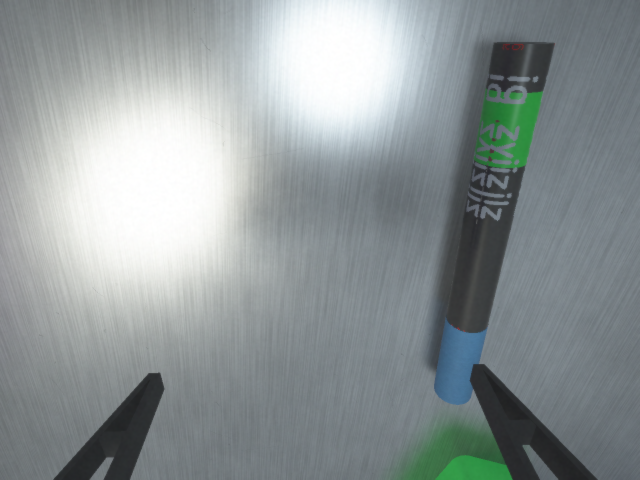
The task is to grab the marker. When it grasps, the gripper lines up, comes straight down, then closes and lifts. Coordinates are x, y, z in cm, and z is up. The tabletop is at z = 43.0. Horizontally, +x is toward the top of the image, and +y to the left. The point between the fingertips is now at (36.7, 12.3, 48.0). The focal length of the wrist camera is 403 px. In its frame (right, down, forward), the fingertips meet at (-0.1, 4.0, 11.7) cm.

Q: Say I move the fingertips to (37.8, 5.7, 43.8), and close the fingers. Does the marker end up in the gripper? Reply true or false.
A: true
